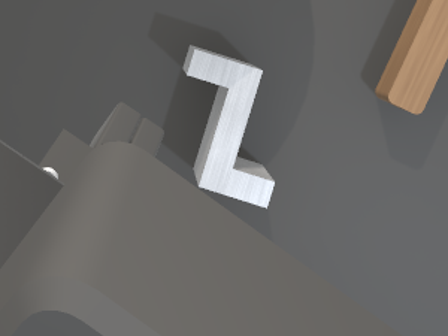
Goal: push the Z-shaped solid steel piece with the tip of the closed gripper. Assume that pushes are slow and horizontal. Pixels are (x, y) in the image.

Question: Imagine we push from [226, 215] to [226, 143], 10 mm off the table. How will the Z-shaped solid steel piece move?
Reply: It slides along with almost no turn.
